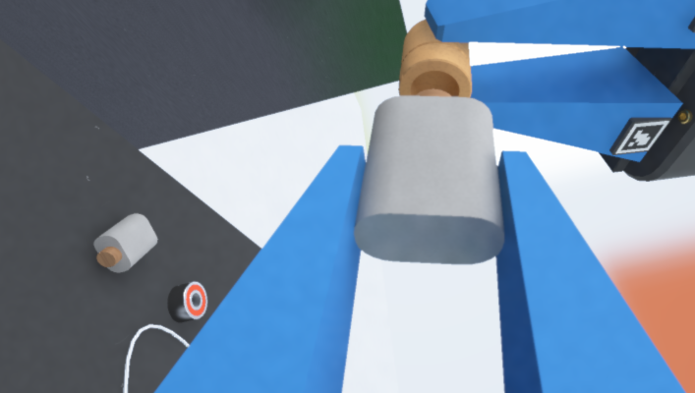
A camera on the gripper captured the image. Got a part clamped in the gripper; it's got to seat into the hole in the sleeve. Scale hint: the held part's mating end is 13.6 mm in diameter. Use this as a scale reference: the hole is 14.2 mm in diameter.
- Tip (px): (433, 107)
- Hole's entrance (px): (434, 91)
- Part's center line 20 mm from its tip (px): (431, 160)
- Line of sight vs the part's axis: 40°
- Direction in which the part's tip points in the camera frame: [0.06, -0.76, 0.65]
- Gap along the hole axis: 7.3 mm
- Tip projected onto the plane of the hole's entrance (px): (433, 91)
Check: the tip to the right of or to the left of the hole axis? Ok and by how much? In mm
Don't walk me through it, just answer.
Left, 0.3 mm
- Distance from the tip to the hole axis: 0.3 mm
